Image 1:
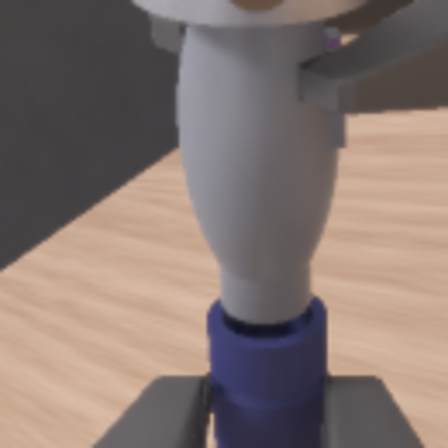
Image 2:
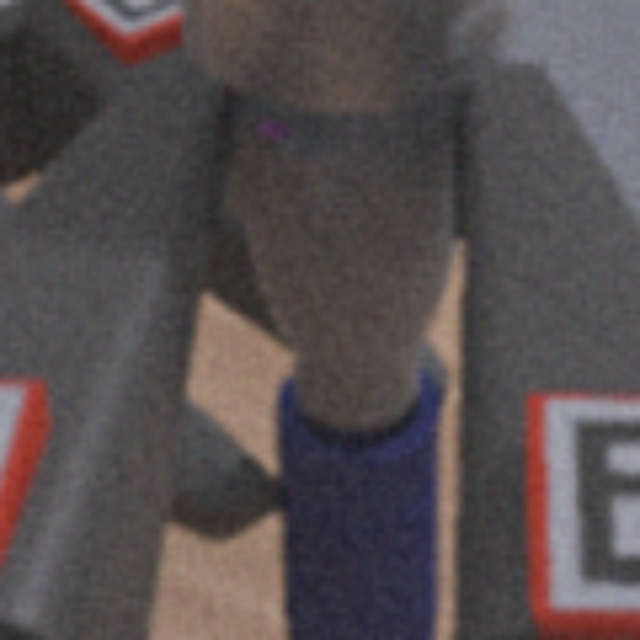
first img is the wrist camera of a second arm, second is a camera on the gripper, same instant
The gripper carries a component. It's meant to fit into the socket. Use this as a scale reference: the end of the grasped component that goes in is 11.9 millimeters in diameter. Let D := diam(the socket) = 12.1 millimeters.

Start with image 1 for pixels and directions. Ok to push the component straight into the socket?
Yes. It's lined up and straight, so guide it straight in.
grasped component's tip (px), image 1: [266, 301]
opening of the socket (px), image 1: [267, 314]
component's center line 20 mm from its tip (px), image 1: [260, 162]
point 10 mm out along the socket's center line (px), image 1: [264, 248]
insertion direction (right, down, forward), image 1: [0.00, 0.85, 0.53]
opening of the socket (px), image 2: [357, 403]
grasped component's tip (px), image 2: [357, 386]
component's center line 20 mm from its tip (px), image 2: [354, 221]
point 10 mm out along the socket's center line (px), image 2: [356, 324]
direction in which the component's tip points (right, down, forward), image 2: [-0.01, 0.84, 0.54]
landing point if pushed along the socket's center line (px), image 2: [357, 403]
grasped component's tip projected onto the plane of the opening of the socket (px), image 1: [267, 314]

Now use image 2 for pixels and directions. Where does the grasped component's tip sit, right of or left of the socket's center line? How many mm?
0.0 mm
